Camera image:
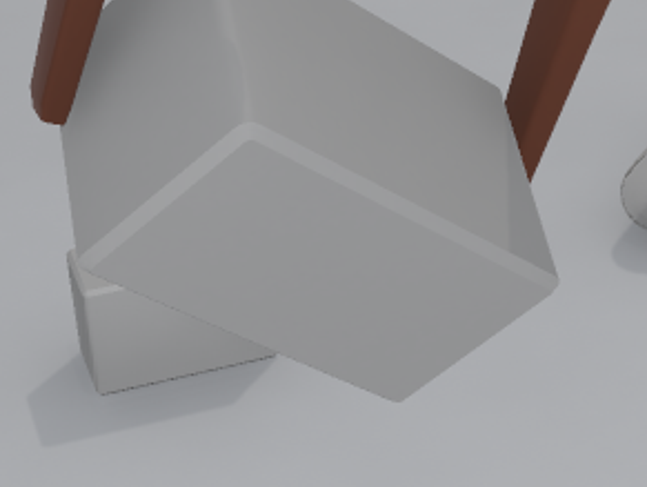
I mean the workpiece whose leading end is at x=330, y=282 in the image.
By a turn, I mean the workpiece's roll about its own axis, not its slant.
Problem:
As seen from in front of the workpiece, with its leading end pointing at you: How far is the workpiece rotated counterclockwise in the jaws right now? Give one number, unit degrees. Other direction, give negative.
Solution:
-20
